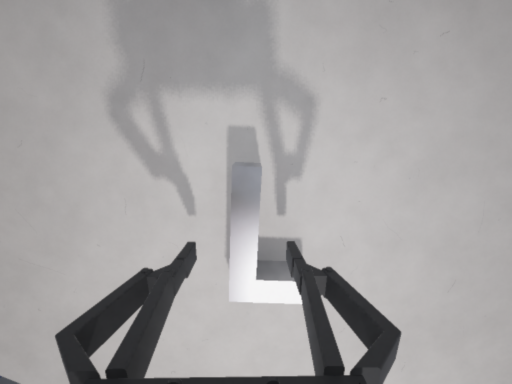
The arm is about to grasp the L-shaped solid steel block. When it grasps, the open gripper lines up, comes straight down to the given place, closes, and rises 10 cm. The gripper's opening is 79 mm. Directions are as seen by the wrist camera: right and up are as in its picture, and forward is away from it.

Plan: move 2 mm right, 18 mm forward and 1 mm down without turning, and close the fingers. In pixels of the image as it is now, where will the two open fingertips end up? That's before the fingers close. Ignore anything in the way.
(204, 245) and (285, 245)

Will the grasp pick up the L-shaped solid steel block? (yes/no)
yes
